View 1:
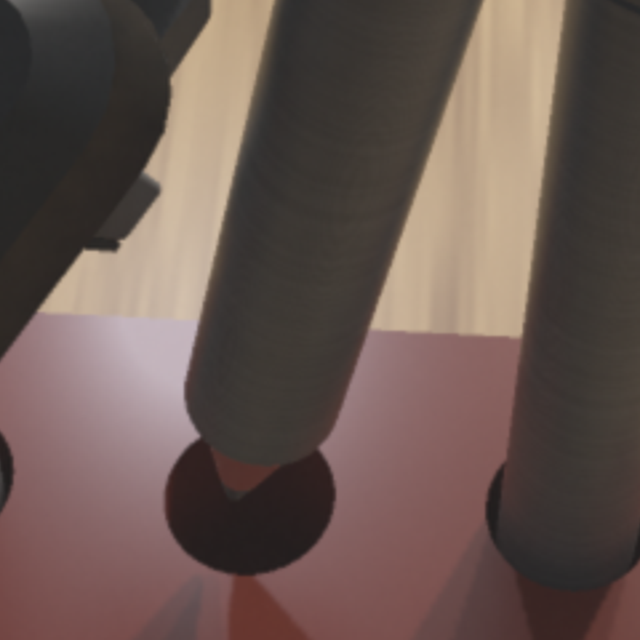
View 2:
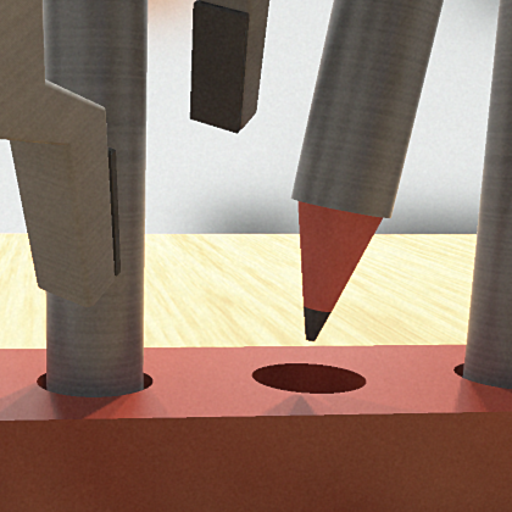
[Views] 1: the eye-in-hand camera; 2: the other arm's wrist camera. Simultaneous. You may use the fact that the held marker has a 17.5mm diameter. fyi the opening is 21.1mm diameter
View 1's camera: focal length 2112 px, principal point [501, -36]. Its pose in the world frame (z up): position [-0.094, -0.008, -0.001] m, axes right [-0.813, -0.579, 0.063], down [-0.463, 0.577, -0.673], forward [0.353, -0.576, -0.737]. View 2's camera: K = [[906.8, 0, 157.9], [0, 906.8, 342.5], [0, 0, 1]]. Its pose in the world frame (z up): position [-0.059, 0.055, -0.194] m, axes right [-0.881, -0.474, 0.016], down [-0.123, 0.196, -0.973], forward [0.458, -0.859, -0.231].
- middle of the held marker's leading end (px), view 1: [234, 493]
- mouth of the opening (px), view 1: [249, 495]
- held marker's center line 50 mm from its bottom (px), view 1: [300, 266]
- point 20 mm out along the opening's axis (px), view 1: [245, 411]
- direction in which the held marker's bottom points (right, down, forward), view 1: [-0.23, 0.64, 0.73]
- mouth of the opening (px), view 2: [308, 377]
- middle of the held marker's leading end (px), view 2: [310, 340]
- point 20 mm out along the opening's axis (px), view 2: [314, 270]
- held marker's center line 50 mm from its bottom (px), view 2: [375, 52]
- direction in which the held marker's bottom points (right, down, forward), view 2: [-0.18, 0.96, 0.22]
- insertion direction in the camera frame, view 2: [-0.02, 0.97, 0.23]
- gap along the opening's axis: 8 mm
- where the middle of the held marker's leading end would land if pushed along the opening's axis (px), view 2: [307, 383]
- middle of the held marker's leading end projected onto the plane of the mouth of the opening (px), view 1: [236, 526]

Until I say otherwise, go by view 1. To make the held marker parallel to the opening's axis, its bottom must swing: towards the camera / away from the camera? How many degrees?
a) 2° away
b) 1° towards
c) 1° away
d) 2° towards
d

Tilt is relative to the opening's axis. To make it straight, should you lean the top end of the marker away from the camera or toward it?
away

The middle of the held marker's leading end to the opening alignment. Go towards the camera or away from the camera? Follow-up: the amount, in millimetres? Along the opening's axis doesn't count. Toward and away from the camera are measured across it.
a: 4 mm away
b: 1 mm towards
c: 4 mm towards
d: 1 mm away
a

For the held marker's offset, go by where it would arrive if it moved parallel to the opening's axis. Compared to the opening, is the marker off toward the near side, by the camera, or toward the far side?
Toward the near side, 4 mm.

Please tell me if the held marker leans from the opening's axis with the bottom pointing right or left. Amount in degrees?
left, 9°

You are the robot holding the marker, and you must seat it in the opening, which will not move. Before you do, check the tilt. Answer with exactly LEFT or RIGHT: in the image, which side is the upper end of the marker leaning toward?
RIGHT
